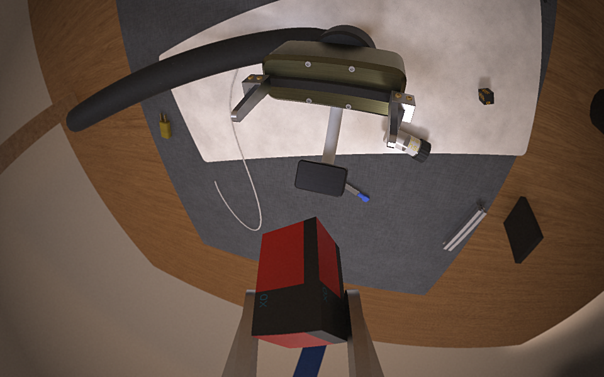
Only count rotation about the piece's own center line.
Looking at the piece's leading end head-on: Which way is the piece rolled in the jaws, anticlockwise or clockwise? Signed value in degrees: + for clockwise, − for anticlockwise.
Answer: +27
